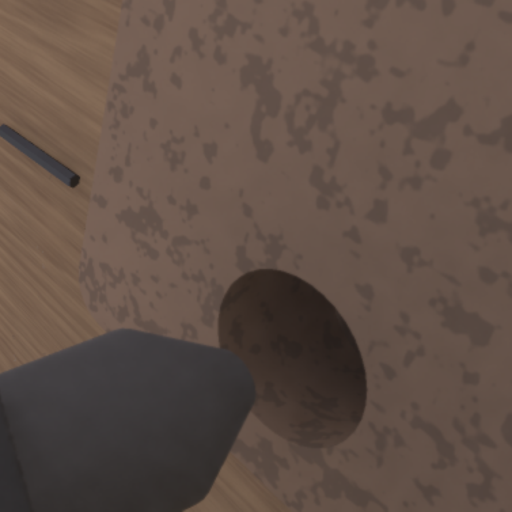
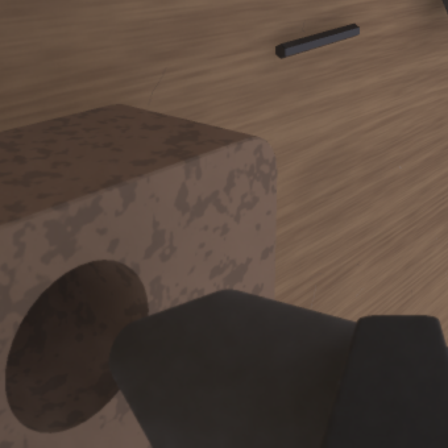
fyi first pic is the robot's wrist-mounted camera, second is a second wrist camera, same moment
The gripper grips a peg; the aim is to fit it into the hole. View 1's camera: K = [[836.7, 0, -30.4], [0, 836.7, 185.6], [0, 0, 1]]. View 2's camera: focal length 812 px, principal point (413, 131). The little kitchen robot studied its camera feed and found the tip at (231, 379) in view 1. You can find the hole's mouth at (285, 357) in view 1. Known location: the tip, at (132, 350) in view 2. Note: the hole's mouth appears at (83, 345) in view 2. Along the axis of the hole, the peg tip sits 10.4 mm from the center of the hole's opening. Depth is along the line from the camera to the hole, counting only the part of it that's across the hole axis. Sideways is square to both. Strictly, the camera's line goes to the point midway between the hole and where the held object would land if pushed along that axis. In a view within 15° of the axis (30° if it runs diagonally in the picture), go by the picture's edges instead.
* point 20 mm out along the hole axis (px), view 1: (195, 394)
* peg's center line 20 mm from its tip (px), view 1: (133, 423)
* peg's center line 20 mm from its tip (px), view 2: (226, 381)
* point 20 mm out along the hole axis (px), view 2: (170, 382)
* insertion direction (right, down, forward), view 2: [-0.88, -0.19, 0.43]
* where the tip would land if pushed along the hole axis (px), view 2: (89, 332)
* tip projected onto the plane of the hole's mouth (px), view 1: (276, 361)

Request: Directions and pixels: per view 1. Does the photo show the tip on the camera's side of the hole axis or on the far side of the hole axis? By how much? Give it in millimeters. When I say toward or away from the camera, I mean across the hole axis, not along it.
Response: 2.3 mm to the far side

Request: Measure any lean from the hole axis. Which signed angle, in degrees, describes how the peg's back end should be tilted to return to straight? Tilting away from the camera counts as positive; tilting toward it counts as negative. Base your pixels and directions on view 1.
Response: -3°

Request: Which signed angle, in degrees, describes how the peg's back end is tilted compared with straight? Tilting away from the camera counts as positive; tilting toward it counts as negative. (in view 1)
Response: +3°
